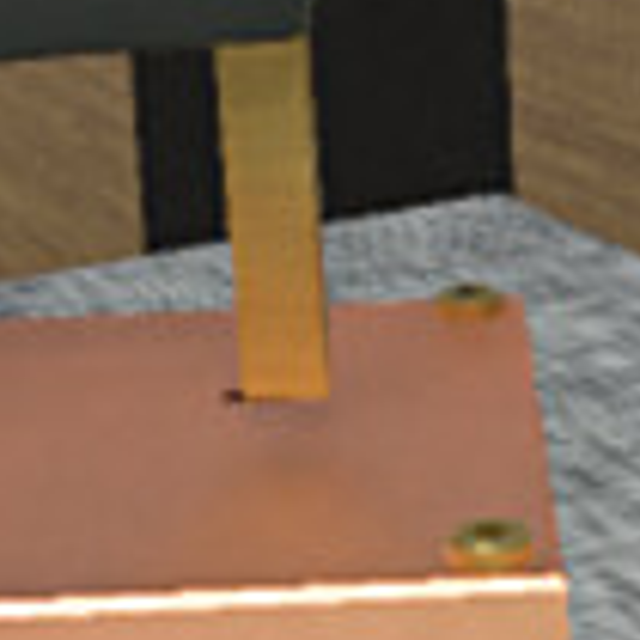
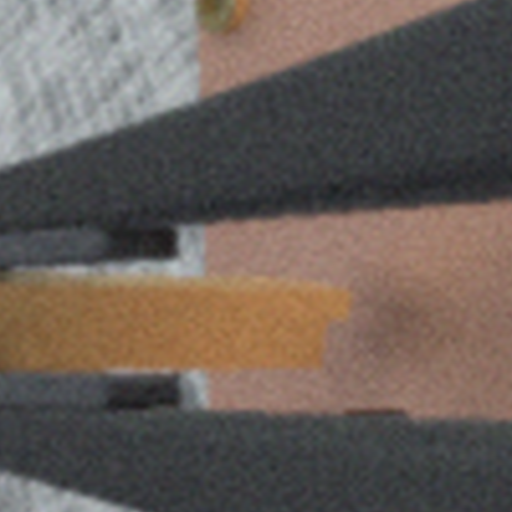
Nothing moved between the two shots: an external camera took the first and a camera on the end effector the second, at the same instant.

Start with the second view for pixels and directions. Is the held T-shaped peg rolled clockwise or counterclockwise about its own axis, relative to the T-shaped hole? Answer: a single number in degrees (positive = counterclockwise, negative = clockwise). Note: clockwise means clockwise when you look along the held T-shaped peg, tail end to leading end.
-11
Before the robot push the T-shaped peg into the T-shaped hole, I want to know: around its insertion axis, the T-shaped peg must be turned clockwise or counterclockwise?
Counterclockwise
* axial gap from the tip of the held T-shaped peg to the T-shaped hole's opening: 4.0 mm
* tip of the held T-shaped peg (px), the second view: (318, 325)
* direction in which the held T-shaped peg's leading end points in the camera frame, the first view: [0.05, 0.96, 0.28]
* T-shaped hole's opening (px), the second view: (374, 456)
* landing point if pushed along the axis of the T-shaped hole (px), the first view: (296, 428)
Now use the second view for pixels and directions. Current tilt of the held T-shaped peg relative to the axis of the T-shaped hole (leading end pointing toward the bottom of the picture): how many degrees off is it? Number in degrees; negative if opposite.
1
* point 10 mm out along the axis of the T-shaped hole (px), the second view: (290, 462)
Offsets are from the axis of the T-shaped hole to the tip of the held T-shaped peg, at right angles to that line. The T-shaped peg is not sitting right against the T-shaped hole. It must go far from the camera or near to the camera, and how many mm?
Near to the camera, by 2.4 mm.
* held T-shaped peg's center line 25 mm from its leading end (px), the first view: (273, 104)
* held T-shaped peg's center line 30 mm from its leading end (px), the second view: (39, 324)
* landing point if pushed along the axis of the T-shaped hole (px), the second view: (350, 325)
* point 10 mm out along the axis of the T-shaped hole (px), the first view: (263, 281)
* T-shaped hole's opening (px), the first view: (269, 387)
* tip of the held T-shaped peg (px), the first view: (294, 384)
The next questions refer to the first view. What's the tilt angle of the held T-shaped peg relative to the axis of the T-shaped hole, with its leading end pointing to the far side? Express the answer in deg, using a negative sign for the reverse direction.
1
